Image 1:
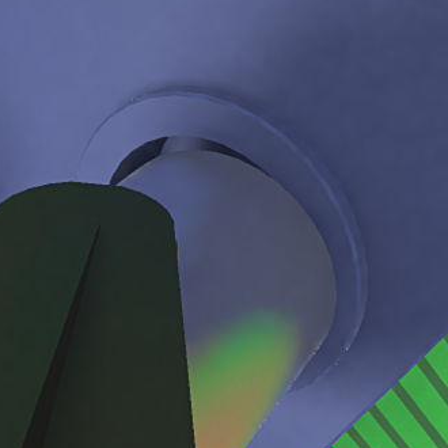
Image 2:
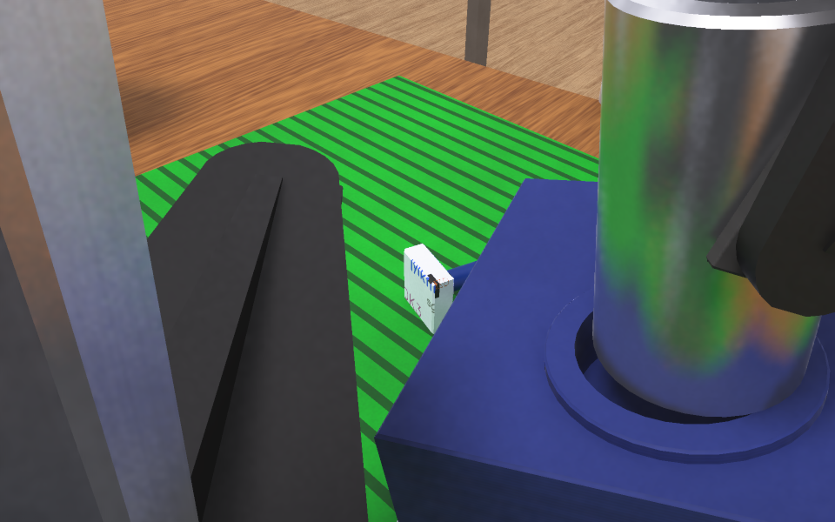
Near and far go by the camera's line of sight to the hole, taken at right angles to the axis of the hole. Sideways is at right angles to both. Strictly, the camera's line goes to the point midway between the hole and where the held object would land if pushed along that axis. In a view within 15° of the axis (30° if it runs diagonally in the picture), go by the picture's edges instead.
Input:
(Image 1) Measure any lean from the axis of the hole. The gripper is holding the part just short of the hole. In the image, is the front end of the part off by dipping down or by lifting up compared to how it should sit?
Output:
up

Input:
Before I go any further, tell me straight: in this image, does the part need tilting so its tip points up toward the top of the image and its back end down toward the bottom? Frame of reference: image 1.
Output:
No

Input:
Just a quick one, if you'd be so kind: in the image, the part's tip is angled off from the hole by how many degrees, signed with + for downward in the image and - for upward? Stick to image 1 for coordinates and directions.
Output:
-3.0°

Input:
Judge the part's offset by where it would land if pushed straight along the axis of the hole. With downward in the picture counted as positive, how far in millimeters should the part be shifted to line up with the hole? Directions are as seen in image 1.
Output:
-2.1 mm

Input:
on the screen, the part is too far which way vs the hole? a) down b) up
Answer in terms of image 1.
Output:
a

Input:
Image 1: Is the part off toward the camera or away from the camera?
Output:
toward the camera
